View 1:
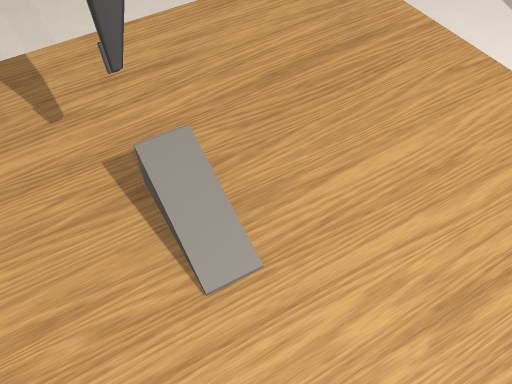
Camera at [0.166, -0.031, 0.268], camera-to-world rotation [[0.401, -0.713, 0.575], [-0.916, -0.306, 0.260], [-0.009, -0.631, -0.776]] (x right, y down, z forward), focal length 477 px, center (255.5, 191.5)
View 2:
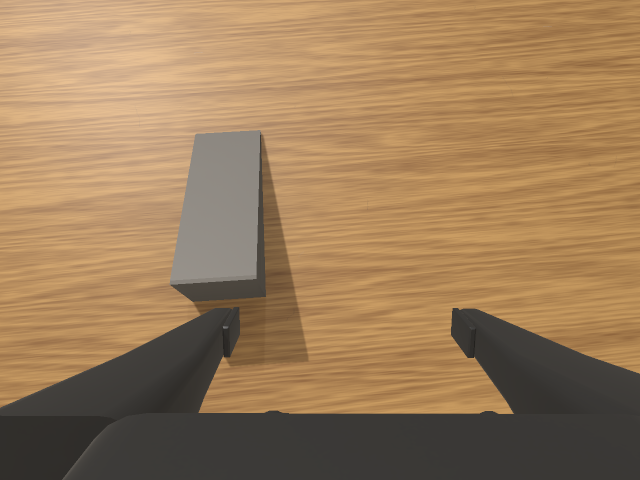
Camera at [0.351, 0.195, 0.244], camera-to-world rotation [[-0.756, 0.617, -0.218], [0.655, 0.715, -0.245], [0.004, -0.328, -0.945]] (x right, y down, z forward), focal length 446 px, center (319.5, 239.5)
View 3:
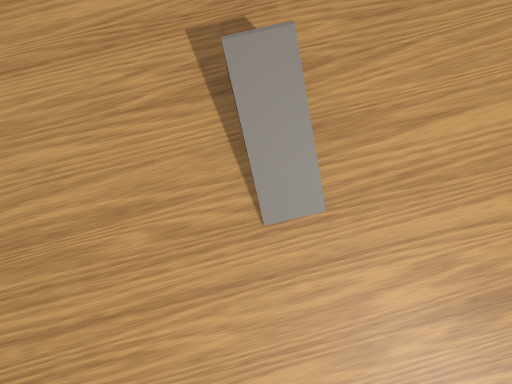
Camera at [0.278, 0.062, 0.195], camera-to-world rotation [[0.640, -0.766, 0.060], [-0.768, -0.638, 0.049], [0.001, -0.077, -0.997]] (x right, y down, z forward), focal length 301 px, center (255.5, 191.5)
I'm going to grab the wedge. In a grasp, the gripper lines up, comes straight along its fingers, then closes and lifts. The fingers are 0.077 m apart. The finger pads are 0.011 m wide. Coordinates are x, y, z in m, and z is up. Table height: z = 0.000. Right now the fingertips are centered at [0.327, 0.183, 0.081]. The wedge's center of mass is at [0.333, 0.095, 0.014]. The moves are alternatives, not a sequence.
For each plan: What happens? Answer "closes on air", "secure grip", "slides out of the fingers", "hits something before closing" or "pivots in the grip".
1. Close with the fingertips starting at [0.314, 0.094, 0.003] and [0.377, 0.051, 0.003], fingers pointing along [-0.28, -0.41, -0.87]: hits something before closing
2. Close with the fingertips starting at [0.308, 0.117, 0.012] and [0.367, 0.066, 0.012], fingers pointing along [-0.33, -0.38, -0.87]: secure grip
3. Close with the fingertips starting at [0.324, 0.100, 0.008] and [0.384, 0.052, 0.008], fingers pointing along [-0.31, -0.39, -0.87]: hits something before closing
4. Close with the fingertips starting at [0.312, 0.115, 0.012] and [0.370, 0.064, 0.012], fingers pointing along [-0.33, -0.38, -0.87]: secure grip
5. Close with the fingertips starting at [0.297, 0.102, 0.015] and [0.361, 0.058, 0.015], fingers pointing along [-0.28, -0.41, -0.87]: secure grip
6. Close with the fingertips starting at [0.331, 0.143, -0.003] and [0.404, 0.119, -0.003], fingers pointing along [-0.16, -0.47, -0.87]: hits something before closing
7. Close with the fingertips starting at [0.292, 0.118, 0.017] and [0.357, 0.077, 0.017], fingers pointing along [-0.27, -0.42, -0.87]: secure grip
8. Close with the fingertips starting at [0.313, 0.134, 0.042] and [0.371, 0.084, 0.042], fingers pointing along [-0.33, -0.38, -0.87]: closes on air
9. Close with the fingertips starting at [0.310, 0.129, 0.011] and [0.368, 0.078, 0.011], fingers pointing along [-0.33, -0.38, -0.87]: secure grip
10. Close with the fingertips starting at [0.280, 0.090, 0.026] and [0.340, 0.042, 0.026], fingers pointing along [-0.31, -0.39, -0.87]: closes on air
